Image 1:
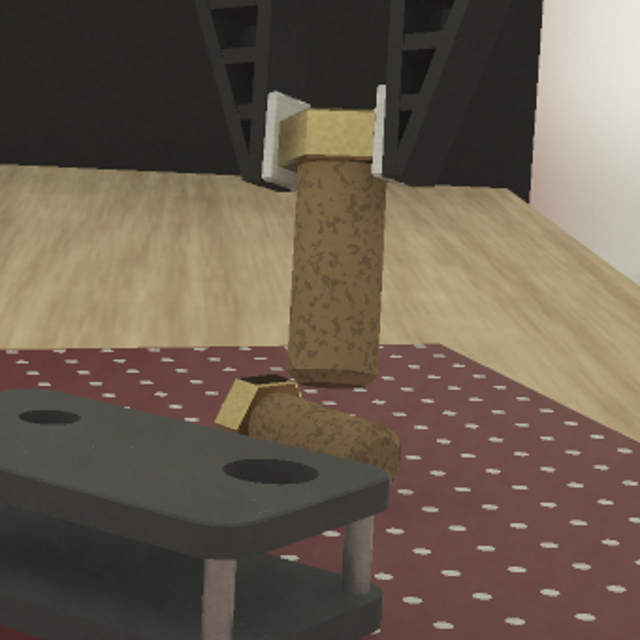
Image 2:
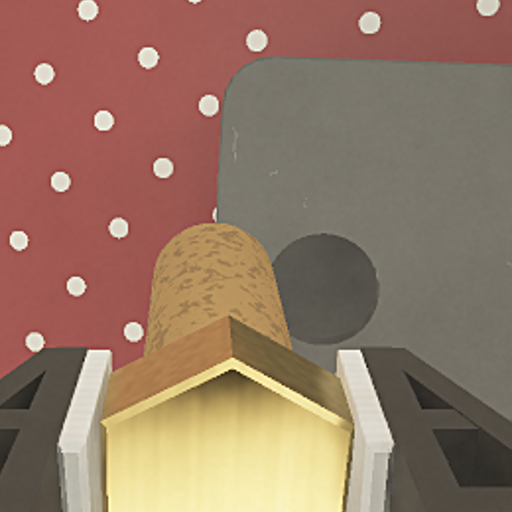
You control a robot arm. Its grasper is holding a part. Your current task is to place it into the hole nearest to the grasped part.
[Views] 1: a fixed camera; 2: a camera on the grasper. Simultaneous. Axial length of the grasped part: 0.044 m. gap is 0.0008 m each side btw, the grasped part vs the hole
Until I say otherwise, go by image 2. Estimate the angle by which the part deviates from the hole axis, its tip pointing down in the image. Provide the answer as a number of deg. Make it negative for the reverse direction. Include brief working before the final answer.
Tip at (213, 274)
30 mm back along its center line: (220, 393)
If it were straight, that would be at (166, 315)
The difference has a component of 80.5 px down in the image
At about 10.73 px/mm, that's 80.5 / 10.73 = 7.5 mm
Its tail end leans asin(7.5 / 30) = 14° that way, so its tip points up in the image
Answer: -14
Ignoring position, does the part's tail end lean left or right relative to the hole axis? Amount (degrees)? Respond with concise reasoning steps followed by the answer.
Tip at (213, 274)
30 mm back along its center line: (220, 393)
If it were straight, that would be at (166, 315)
The difference has a component of 51.4 px right
At about 10.79 px/mm, that's 51.4 / 10.79 = 4.8 mm
Its tail end leans asin(4.8 / 30) = 9° that way, so its tip points left
Answer: right, 9 degrees
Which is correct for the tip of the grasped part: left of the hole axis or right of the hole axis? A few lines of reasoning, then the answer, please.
Tip at (213, 274), hole at (322, 290)
Gap along the axis ≈ 17.8 mm
Pushed straight in, it lands at (230, 259)
Its miss has a component of 92.3 px left
Scale that way ≈ 6.8 px/mm
Offset = 92.3 / 6.8 = 13.6 mm
Answer: left
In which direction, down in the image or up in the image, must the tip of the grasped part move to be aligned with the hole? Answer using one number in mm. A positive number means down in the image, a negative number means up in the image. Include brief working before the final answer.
Tip at (213, 274), hole at (322, 290)
Gap along the axis ≈ 17.8 mm
Pushed straight in, it lands at (230, 259)
Its miss has a component of 28.7 px up in the image
Scale that way ≈ 6.77 px/mm
Offset = 28.7 / 6.77 = 4.2 mm
Answer: 4.2
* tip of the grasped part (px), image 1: (331, 385)
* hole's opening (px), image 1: (270, 471)
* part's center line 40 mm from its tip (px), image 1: (343, 146)
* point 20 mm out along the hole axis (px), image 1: (277, 356)
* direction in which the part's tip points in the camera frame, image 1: [-0.06, 0.98, -0.18]
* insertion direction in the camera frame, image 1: [-0.05, 0.99, 0.12]
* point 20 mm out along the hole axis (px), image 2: (320, 313)
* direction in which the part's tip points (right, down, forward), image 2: [-0.03, -0.39, 0.92]
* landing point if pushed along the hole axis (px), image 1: (325, 491)
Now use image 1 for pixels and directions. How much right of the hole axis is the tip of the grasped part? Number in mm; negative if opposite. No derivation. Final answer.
9.3
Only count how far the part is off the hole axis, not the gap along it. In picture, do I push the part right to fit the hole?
No
